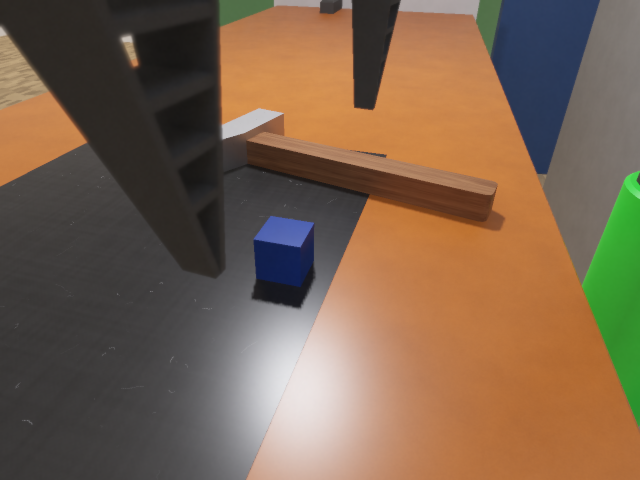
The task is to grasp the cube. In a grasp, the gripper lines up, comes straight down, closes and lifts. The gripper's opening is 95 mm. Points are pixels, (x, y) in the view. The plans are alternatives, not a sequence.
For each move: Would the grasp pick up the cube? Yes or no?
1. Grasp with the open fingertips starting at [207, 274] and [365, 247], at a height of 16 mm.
No
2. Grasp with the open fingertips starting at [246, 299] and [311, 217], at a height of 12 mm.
Yes
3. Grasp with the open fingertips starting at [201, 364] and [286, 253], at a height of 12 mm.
No
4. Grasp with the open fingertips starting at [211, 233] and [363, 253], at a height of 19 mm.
Yes
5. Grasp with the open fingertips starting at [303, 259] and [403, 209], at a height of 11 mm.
No
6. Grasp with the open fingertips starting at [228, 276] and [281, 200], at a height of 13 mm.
No
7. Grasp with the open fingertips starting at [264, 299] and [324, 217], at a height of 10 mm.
Yes
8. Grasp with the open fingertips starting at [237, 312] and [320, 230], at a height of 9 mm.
Yes
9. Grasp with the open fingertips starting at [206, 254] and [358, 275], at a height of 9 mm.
Yes
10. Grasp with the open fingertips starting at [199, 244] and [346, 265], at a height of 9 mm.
Yes
